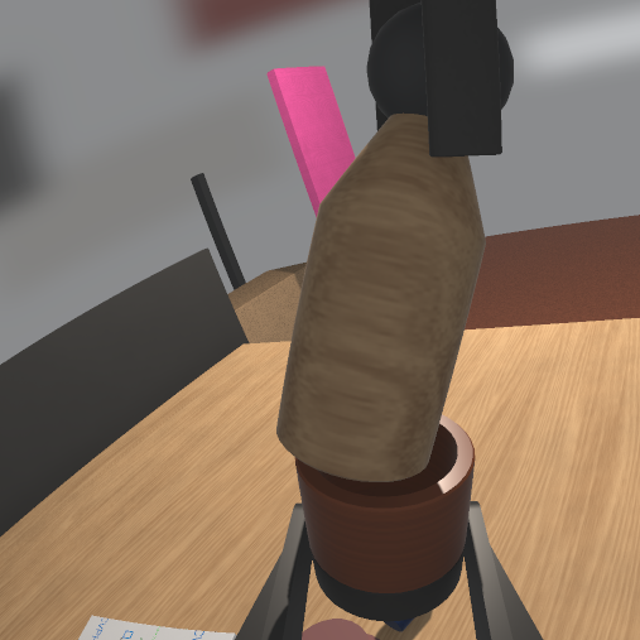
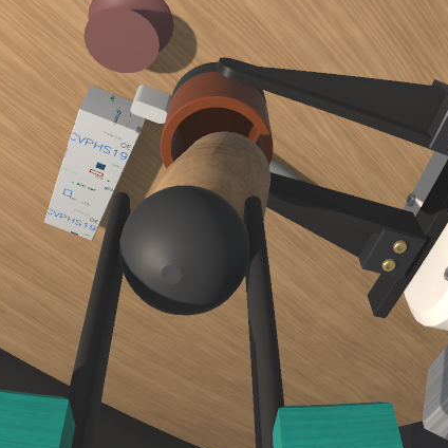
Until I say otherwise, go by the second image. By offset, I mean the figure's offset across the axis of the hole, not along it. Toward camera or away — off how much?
5.8 mm away from the camera.

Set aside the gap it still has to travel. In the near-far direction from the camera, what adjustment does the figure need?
Move it nearer the camera.

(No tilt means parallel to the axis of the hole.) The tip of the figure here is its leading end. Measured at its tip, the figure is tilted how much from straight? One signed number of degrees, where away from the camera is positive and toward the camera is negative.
+16°

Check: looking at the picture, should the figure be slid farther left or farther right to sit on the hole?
Farther left

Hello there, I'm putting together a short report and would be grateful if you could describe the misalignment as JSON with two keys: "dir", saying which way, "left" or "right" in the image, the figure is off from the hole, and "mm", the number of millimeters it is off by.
{"dir": "right", "mm": 2.4}

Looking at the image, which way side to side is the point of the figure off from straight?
Right

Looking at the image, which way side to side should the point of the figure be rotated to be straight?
Left
